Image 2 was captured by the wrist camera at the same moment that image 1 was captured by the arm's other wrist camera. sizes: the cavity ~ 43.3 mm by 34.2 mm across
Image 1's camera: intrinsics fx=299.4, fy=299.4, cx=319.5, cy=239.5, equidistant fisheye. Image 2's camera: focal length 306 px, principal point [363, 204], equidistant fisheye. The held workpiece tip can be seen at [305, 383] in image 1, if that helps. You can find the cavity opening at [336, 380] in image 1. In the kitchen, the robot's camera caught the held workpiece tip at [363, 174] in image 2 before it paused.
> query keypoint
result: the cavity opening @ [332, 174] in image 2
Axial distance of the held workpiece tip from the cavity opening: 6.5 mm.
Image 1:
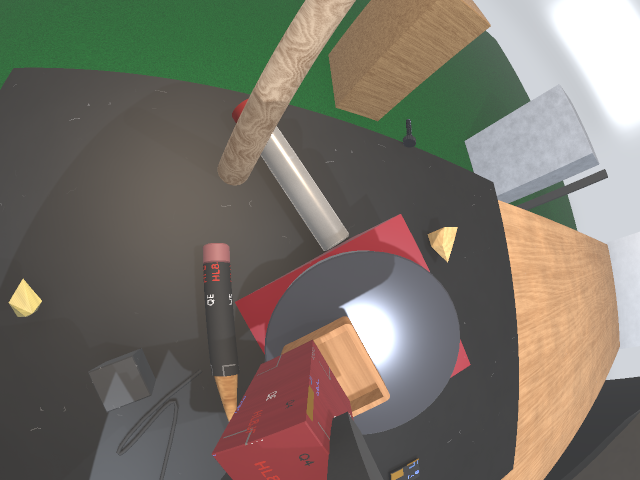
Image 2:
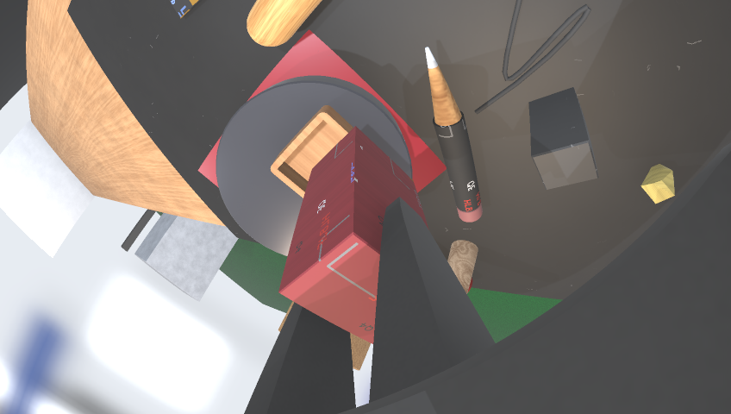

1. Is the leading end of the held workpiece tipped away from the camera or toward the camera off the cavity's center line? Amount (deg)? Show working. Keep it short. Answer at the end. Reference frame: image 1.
Leading end at [305, 383]
50 mm back along its center line: [299, 441]
If it were straight, that would be at [299, 445]
The difference has a component of 3.5 px toward the camera
At about 2.19 px/mm, that's 3.5 / 2.19 = 1.6 mm
Its rear end leans asin(1.6 / 50) = 2° that way, so its leading end points away from the camera
Answer: away, 2 degrees

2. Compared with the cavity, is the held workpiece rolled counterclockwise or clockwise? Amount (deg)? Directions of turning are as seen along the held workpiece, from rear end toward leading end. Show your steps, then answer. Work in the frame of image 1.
Across its leading end, its midline runs from [280, 394] to [331, 371]
Matched to the cavity, that would run from [280, 394] to [331, 371]
So it's rolled about 0°
Answer: 0 degrees

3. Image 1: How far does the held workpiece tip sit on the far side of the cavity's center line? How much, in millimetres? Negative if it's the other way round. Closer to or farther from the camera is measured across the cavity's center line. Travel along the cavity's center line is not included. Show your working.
Image 1: leading end at [305, 383], cavity at [336, 380]
Image 2: leading end at [363, 174], cavity at [332, 174]
Let g be the gap along the axis, d the offset away from image 1's camera, and s the offset to the right in image 1
s ≈ -15.1 mm
In image 1 it looks 0.1 mm out along the axis: 0.44 g + 0.89 d + 0.1 s = 0.1
In image 2 it looks -2.8 mm out along the axis: 0.43 g - 0.78 d + 0.45 s = -2.8
Solving: g = 6.6 mm, d = -1.5 mm
Answer: -1.5

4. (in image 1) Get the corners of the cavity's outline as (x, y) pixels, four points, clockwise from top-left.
[285, 360], [346, 330], [383, 396], [326, 423]

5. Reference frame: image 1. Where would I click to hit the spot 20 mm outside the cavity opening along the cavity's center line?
[338, 398]

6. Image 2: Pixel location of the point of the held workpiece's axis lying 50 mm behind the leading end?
[365, 244]

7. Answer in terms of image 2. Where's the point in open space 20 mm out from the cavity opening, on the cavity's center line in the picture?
[328, 194]

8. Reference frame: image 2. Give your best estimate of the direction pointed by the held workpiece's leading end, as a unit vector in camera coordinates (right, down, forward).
[-0.02, -0.54, 0.84]

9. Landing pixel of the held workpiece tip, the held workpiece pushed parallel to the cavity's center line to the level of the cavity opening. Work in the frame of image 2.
[363, 168]

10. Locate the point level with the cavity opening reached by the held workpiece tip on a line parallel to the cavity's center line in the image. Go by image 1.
[306, 378]
